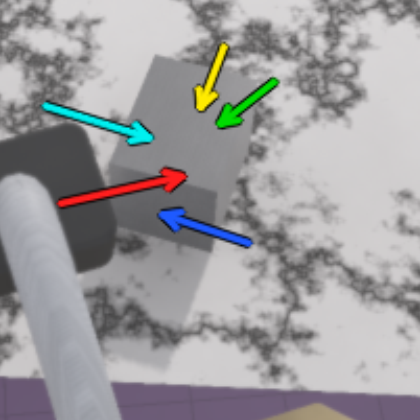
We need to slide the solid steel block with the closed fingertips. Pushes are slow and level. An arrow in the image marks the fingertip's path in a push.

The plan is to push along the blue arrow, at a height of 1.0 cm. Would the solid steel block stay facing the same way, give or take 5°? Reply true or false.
false

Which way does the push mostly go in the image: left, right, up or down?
left

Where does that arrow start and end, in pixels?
From [248, 243] to [163, 214]
